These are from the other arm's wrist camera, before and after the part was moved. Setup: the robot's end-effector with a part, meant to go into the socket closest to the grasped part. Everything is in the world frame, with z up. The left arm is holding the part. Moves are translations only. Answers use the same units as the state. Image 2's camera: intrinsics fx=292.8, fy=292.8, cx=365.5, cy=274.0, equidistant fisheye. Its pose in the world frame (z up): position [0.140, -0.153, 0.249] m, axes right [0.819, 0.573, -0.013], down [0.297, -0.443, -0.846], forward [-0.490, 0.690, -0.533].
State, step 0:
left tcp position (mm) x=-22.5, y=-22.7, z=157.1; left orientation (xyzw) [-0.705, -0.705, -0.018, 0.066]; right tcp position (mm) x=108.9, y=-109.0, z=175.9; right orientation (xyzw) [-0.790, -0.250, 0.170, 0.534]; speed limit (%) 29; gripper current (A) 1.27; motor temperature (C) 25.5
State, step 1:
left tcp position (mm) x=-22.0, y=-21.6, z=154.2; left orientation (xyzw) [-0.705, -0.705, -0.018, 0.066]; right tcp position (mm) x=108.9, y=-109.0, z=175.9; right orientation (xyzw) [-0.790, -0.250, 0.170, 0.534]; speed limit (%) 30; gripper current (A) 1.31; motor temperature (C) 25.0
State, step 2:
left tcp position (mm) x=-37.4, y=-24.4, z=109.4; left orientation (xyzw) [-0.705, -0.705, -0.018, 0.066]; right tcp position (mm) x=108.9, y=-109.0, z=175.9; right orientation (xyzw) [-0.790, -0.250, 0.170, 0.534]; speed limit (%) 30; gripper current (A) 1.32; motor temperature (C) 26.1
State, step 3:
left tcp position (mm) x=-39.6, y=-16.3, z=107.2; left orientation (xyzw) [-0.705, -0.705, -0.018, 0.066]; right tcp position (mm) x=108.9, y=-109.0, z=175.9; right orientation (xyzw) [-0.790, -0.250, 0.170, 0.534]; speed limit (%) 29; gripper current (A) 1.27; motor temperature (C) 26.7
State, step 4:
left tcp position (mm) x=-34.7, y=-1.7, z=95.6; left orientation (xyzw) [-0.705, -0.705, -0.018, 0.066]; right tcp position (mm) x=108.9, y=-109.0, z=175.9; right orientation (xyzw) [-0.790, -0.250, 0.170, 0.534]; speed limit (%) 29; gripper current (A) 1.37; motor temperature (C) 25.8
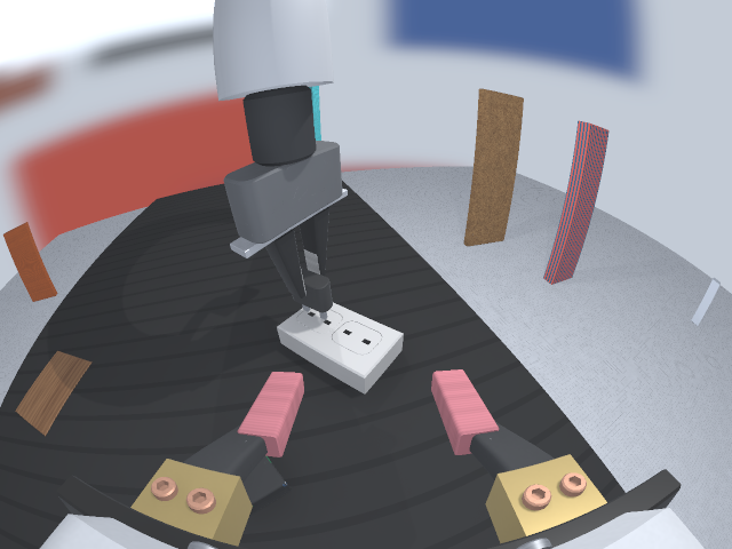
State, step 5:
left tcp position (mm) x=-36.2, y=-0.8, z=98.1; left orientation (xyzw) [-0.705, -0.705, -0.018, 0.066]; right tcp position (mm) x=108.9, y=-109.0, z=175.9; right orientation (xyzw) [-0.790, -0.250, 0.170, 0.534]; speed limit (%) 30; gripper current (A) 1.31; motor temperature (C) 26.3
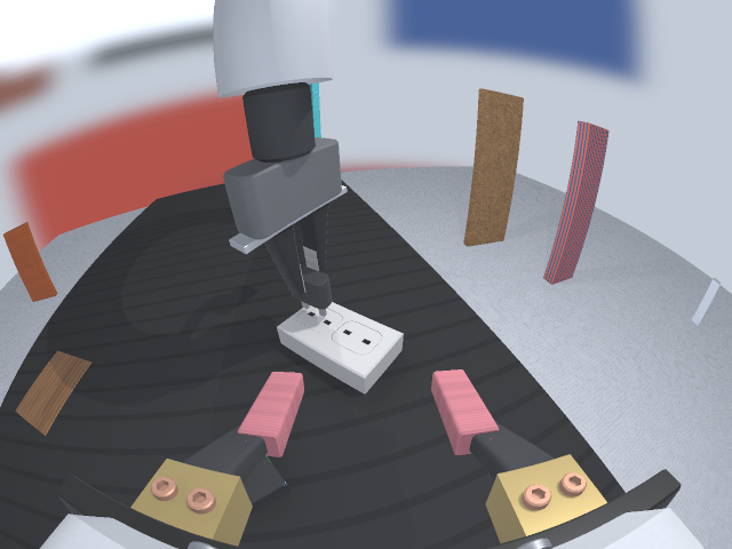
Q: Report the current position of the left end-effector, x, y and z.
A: x=-36.2, y=-0.8, z=98.1
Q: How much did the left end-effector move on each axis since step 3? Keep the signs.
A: x=3.4, y=15.5, z=-9.1
